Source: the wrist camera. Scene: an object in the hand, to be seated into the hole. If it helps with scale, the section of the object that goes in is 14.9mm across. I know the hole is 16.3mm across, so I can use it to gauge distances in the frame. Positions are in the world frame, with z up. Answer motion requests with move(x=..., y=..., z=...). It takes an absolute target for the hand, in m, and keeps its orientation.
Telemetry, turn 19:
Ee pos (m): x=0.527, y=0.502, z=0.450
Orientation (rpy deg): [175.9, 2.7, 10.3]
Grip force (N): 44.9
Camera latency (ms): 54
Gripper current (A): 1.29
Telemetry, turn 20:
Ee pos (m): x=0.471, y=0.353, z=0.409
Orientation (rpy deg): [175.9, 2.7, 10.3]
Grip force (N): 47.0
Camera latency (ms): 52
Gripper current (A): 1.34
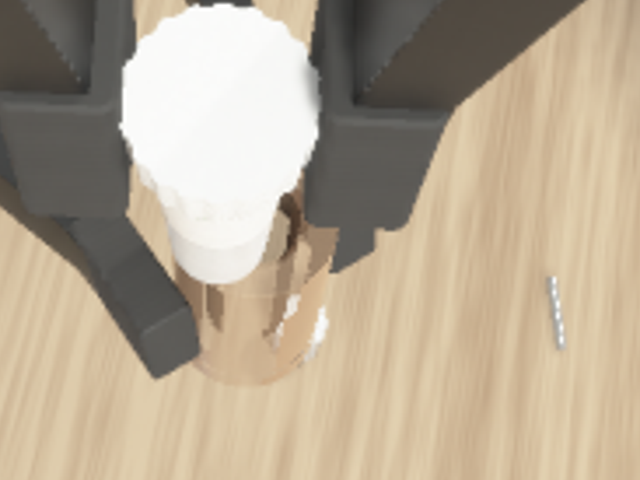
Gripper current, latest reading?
1.34 A

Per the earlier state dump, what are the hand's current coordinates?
x=0.471, y=0.353, z=0.409

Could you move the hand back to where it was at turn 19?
move(x=0.527, y=0.502, z=0.450)
